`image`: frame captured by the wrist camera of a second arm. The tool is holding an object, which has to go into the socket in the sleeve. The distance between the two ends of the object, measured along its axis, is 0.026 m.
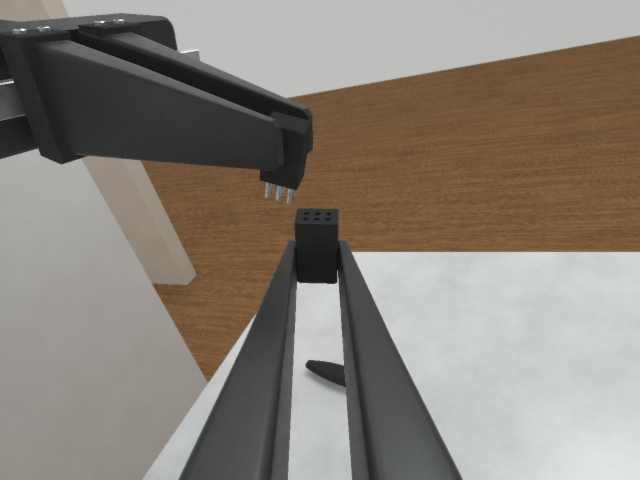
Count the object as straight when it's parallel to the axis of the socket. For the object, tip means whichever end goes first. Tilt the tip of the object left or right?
Right

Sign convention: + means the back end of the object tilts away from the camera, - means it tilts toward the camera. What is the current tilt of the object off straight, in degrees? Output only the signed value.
-12

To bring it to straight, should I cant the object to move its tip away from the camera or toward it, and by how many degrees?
Tip toward the camera, 12°

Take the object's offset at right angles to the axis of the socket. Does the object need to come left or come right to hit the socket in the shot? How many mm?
Right, 11.5 mm

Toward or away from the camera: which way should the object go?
Toward the camera

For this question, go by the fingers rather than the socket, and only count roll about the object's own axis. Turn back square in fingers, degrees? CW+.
+24°

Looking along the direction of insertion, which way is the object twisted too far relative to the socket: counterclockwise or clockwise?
clockwise

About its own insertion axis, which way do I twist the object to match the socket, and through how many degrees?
Counterclockwise, through 10 degrees.
